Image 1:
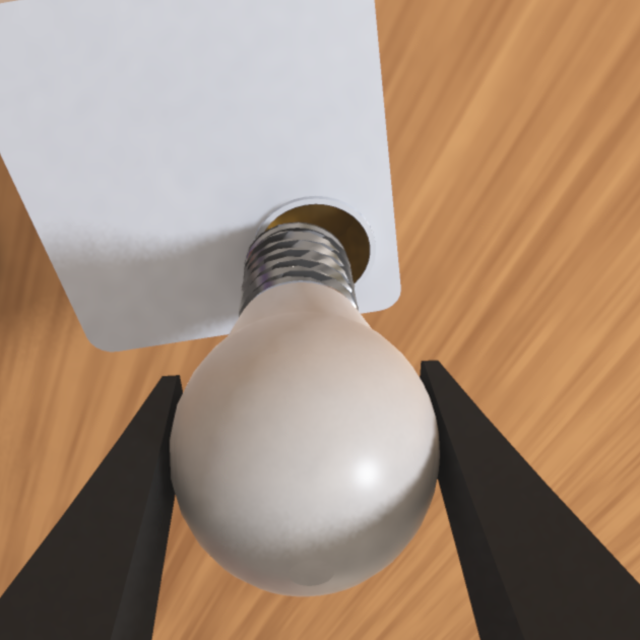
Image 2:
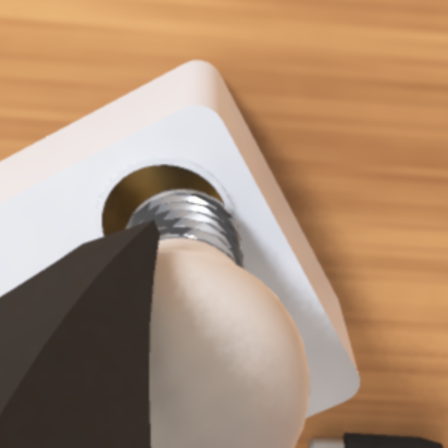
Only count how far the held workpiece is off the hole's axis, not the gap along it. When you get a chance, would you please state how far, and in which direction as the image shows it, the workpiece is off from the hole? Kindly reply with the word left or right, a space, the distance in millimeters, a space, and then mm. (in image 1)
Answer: left 5 mm

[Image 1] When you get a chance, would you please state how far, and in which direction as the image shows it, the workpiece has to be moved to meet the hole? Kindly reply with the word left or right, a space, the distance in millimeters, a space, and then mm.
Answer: right 5 mm

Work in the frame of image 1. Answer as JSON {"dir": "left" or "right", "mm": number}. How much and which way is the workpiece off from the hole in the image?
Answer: {"dir": "left", "mm": 5}

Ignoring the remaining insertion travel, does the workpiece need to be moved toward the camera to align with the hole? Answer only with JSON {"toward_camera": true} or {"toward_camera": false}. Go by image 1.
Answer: {"toward_camera": true}

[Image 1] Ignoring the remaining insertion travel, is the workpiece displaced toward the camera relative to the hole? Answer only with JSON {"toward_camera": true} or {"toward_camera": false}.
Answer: {"toward_camera": false}

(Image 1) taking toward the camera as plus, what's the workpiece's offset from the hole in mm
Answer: -2 mm
